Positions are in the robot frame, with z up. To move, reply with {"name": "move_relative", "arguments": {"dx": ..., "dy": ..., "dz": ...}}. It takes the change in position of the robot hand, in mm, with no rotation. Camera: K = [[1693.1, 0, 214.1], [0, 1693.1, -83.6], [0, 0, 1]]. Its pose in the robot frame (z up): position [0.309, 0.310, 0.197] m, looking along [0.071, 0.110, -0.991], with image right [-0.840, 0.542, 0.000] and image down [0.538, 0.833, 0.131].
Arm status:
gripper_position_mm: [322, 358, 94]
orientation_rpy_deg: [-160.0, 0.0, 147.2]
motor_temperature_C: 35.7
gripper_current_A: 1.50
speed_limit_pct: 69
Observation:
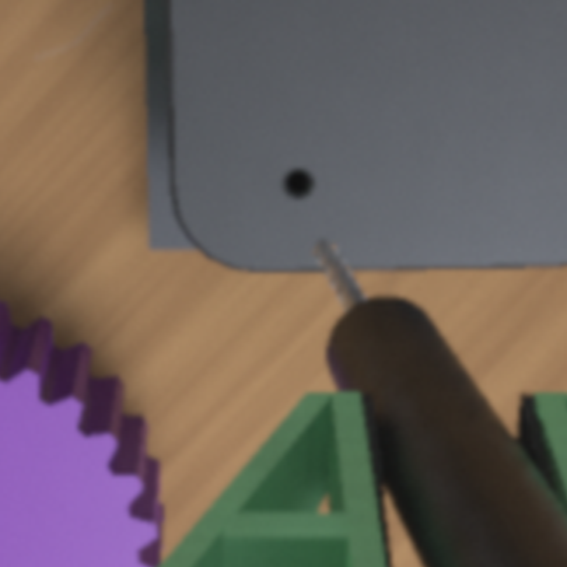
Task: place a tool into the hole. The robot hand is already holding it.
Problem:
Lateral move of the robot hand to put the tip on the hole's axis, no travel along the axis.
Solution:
{"name": "move_relative", "arguments": {"dx": 3, "dy": 3, "dz": 0}}

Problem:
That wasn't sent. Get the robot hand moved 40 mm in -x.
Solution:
{"name": "move_relative", "arguments": {"dx": -40, "dy": 0, "dz": 0}}

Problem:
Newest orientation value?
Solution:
[-160.0, 0.0, 147.2]
